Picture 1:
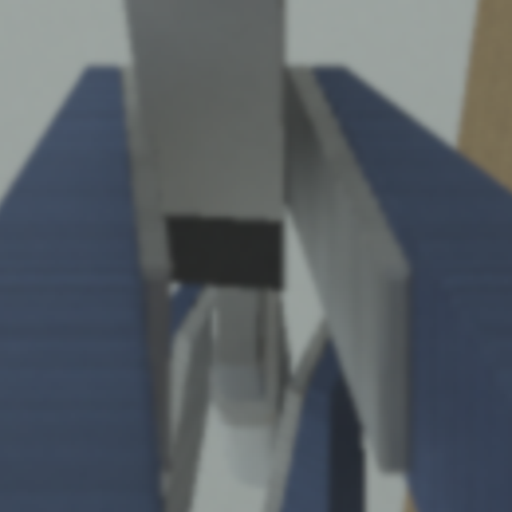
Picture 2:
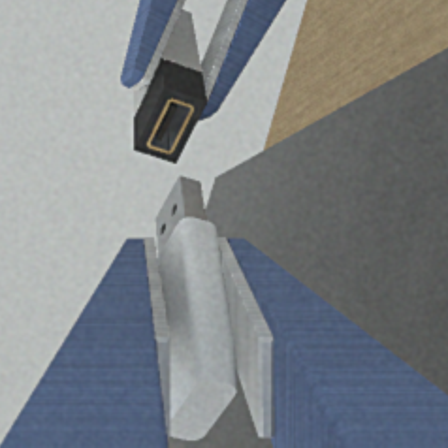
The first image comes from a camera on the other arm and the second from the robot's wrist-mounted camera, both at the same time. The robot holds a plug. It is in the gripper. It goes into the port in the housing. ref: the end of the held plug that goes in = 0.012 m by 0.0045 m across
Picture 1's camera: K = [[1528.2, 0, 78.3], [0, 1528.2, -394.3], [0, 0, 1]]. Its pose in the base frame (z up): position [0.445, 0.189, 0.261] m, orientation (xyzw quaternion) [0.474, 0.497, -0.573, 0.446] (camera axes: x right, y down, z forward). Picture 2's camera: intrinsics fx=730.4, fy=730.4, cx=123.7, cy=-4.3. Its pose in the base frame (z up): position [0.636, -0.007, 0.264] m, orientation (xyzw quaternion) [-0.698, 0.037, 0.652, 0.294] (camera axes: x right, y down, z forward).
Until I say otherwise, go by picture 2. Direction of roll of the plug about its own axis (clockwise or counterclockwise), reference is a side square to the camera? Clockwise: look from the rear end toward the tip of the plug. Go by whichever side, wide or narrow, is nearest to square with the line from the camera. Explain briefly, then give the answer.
Across its tip, its midline runs from x=166, y=196 to x=188, y=202
Square to the camera, that would run from x=165, y=200 to x=189, y=198
So it's rolled about 28° clockwise
=> Clockwise
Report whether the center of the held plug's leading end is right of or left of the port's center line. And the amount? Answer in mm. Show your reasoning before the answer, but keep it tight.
Tip at x=177, y=199, port at x=170, y=126
Gap along the axis ≈ 24.4 mm
Pushed straight in, it lands at x=170, y=126
Its miss has a component of 0.6 px right
Scale that way ≈ 4.51 px/mm
Offset = 0.6 / 4.51 = 0.1 mm
=> 0.1 mm right
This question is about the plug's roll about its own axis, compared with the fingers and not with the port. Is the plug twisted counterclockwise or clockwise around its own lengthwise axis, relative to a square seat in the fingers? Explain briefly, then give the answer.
Across its tip, its midline runs from x=166, y=196 to x=188, y=202
Square in the fingers, that would run from x=165, y=199 to x=189, y=199
So it's rolled about 21° clockwise
=> Clockwise
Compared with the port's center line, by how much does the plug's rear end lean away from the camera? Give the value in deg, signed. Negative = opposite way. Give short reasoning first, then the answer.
If it were straight, the plug would be seen about 40° from end-on
It's seen about 45° from end-on
Its rear end leans 45 - 40 = 5° away from the camera, so its tip points toward the camera
=> 5
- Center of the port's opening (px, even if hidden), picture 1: x=227, y=187
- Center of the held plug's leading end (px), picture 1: x=237, y=301
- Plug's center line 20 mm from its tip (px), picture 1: x=250, y=364
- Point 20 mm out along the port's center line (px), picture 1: x=234, y=282
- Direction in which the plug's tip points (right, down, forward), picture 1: [-0.15, -0.68, -0.72]
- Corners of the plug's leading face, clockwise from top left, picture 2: x=179, y=174, x=201, y=180, x=176, y=224, x=154, y=218
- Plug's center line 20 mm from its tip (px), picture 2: x=186, y=286
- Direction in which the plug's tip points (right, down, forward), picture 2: [-0.01, -0.48, 0.88]
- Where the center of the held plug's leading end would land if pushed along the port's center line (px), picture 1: x=229, y=187
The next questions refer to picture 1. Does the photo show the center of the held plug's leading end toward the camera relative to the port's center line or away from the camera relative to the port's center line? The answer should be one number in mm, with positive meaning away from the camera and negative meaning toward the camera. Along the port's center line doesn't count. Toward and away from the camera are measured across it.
0.0
